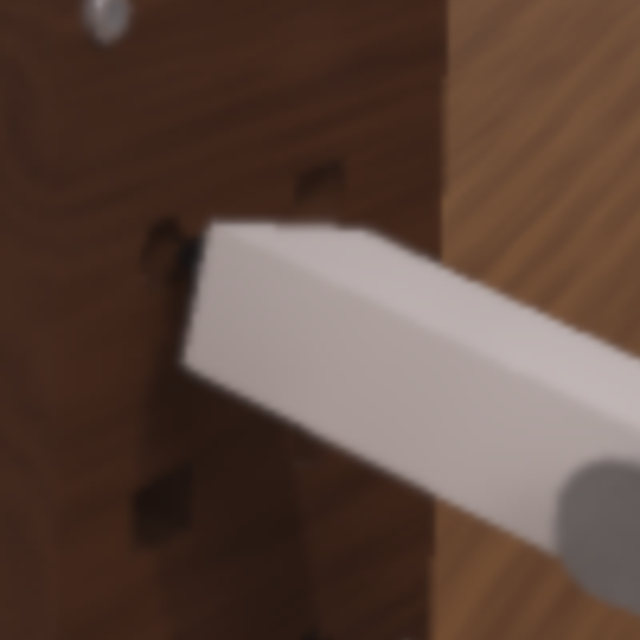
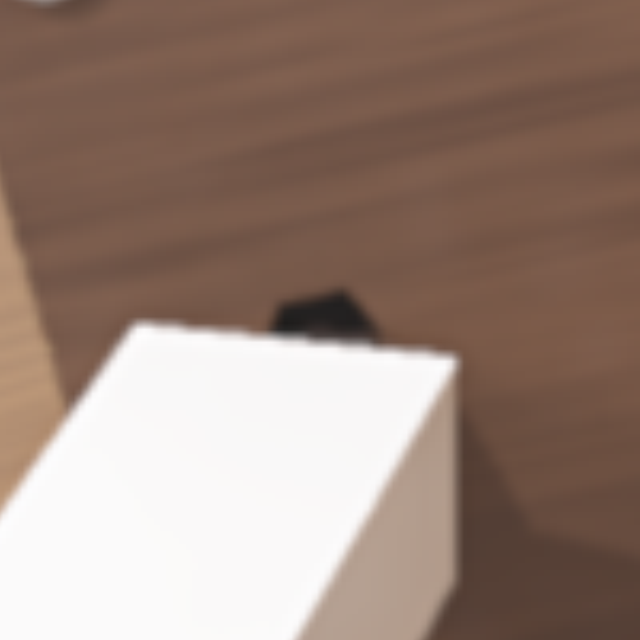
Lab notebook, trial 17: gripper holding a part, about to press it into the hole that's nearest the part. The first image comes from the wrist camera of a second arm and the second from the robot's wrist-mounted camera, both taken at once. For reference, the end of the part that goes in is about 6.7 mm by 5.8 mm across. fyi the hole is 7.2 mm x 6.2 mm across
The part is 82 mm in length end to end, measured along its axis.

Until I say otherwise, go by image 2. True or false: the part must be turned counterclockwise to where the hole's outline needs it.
True

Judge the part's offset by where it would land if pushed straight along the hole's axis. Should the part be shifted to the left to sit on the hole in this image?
Yes

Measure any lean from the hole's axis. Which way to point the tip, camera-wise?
Away from the camera.

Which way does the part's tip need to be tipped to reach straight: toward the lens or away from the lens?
Away from the lens, by 3°.

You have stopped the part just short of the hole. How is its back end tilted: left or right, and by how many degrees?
Left, 17°

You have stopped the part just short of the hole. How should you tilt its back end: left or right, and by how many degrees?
Right, 17°

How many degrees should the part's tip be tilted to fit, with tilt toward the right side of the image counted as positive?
-17°
